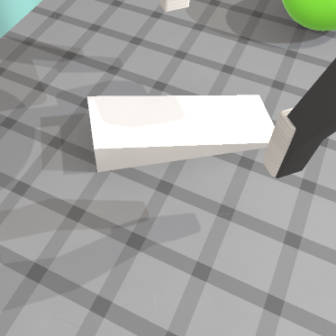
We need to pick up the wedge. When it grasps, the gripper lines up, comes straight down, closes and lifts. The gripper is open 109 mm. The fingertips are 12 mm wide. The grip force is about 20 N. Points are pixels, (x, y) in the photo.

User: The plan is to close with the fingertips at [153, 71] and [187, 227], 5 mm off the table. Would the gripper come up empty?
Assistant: No.
